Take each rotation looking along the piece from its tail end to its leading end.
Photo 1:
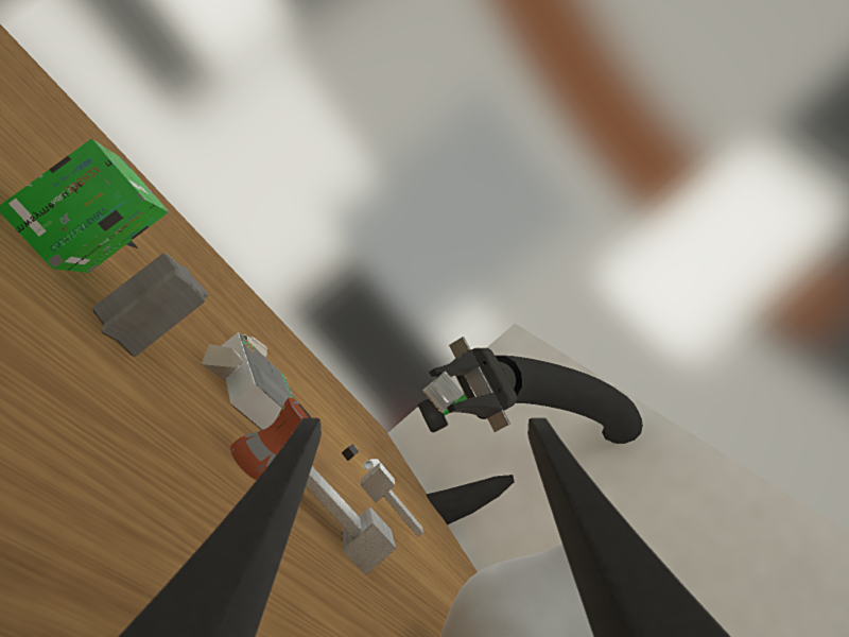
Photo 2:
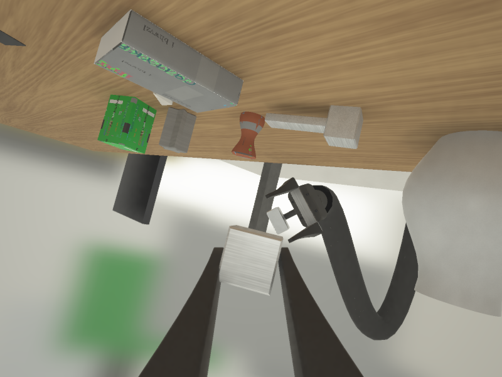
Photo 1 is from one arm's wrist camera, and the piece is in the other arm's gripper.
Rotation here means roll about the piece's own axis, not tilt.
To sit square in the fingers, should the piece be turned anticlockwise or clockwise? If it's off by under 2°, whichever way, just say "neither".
Anticlockwise

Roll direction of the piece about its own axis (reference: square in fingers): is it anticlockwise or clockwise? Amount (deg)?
13.8° clockwise
